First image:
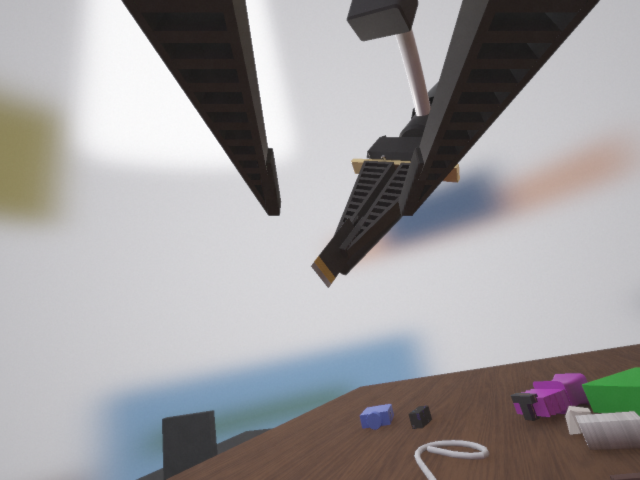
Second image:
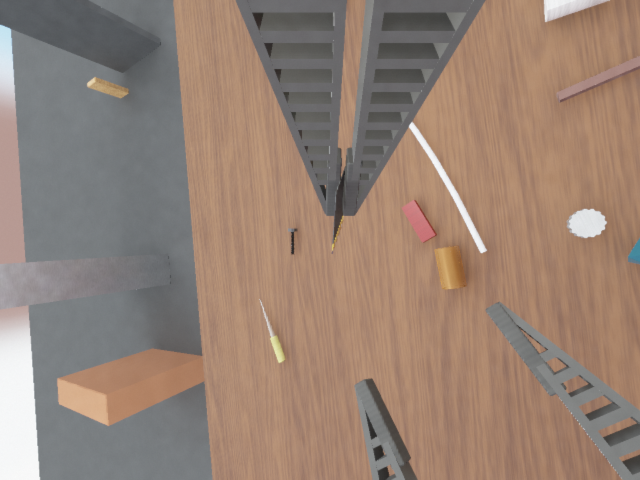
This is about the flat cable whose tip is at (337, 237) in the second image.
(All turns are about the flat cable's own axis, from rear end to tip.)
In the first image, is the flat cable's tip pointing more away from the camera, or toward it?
toward

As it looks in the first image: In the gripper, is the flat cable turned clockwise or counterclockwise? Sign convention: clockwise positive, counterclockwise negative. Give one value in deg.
-16.7

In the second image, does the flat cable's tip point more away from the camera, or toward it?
away

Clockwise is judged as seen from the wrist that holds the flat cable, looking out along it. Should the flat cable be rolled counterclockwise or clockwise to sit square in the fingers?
counterclockwise
